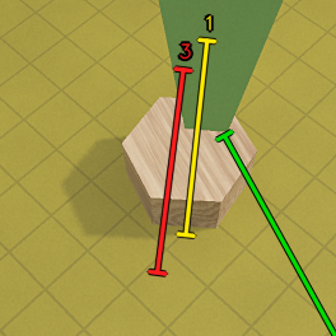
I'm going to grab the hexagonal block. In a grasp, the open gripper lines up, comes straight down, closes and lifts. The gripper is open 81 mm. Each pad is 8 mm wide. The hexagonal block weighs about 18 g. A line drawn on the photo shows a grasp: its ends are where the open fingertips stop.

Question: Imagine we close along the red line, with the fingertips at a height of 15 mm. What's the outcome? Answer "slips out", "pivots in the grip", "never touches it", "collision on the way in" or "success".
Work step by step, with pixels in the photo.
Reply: Open fingertips: [157, 272] and [183, 69]
Way in: clear.
The fingers overlap it by 7 mm from their tips.
Width at the pads: 39 mm
Once gripped, the pads press on it head-on.
Weight: about 18 g
Center of mass: [188, 163], 6 mm horizontally from the middle of where it's gripped
The pads can hold that.
Answer: success
